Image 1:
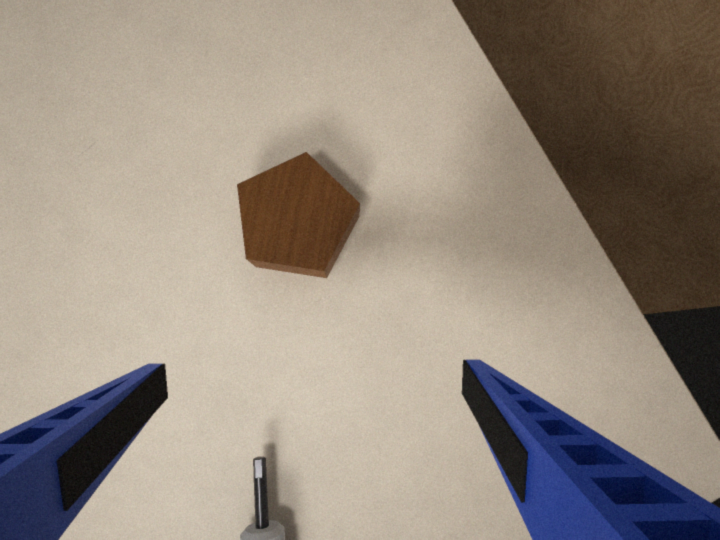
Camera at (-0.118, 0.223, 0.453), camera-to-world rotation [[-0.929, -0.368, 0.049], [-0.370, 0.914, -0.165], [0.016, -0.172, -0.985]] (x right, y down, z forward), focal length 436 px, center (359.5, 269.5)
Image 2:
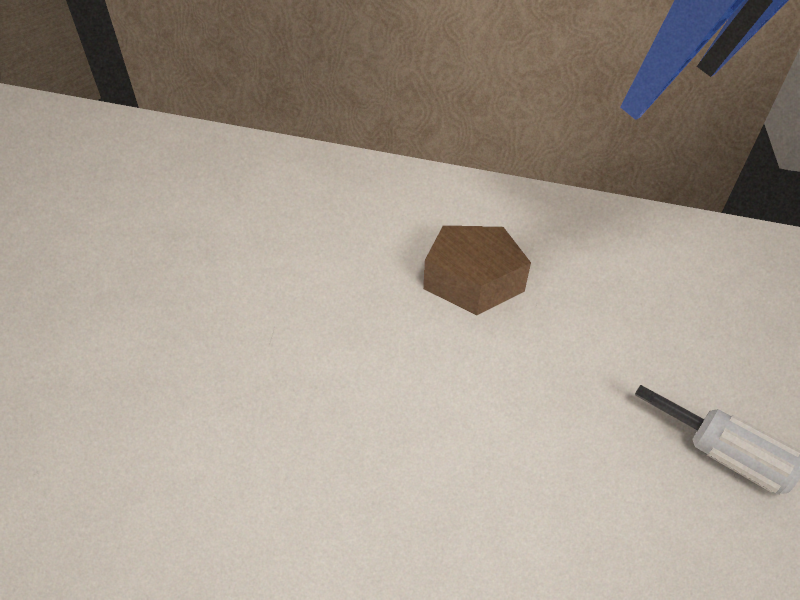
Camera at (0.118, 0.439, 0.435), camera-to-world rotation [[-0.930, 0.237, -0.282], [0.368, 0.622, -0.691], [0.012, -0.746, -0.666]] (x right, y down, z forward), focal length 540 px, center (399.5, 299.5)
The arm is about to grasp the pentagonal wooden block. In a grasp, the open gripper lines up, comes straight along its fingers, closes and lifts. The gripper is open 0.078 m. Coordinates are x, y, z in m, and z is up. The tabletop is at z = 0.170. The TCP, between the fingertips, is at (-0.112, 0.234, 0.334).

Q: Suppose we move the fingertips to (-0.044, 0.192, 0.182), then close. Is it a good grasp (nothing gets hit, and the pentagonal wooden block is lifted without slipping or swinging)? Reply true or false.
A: false

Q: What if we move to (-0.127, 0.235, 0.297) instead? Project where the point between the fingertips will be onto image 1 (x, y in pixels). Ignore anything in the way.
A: (365, 389)

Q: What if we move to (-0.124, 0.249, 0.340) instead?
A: (335, 457)

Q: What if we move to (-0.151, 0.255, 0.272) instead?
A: (402, 454)

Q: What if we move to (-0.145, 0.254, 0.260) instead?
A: (386, 441)
